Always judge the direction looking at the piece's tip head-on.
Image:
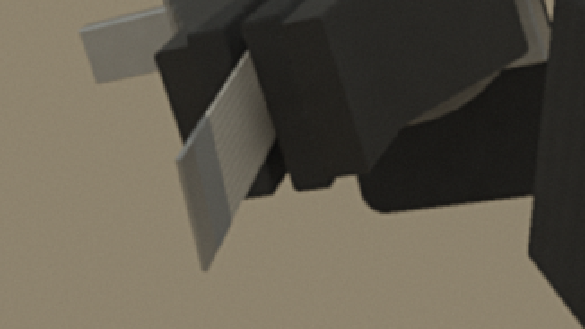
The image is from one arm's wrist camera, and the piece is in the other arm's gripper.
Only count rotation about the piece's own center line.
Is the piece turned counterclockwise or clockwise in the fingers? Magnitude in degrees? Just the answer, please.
clockwise, 10°
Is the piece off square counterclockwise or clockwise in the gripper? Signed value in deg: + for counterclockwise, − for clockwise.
-10
